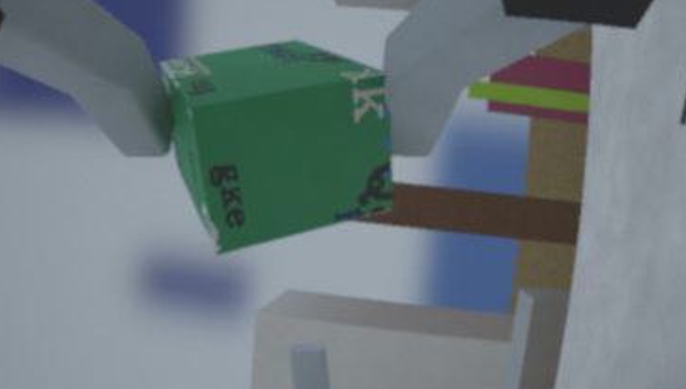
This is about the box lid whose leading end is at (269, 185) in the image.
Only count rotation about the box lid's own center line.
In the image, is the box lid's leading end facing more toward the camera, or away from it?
away
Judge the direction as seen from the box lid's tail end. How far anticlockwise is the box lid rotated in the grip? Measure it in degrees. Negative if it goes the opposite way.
24
